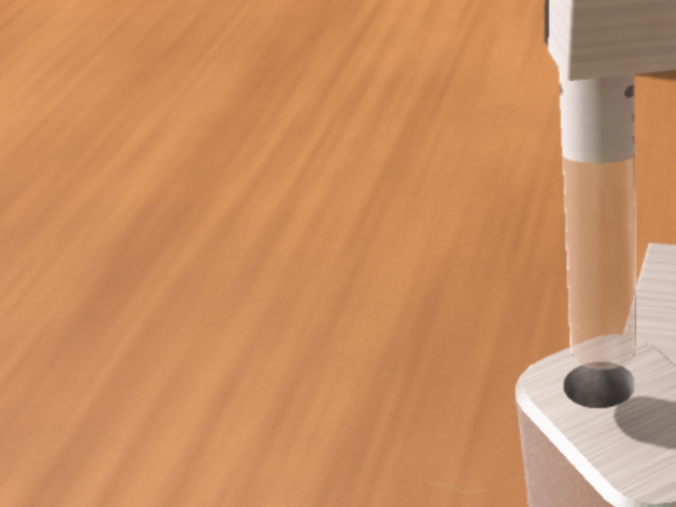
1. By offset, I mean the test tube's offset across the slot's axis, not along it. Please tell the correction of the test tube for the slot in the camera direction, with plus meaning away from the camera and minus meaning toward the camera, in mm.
+4 mm
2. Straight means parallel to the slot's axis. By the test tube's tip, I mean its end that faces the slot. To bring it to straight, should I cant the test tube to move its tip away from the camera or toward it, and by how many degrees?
Tip away from the camera, 15°
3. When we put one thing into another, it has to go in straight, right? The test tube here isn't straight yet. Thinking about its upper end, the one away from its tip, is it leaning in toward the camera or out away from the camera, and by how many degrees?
Out away from the camera, 15 degrees.
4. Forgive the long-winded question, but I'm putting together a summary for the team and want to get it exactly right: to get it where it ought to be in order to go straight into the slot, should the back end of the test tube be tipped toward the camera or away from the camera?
Toward
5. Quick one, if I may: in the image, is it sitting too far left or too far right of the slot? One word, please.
right
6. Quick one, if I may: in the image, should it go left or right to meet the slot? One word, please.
left
